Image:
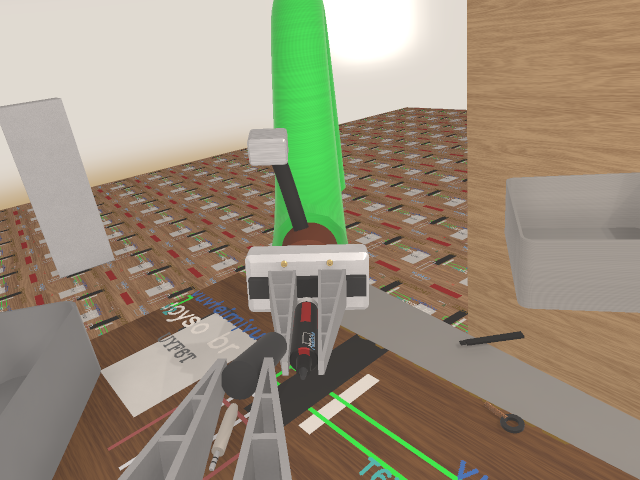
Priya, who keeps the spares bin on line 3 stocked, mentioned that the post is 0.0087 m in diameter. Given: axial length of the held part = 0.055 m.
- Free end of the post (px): (302, 377)
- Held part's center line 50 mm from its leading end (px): (243, 376)
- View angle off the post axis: 35°
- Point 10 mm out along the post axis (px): (302, 389)
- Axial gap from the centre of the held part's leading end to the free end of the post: 24.4 mm
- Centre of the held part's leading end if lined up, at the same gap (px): (301, 408)
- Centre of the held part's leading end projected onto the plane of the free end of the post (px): (277, 320)
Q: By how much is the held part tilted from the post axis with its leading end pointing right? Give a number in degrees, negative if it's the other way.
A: 8
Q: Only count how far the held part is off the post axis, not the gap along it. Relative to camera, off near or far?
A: Near
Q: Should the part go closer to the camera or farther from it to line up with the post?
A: Farther
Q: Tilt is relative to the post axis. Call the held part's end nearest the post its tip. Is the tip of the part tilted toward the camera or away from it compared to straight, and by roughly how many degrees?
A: Away from the camera, 18°
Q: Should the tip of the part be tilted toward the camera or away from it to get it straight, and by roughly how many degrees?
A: Toward the camera, 18°
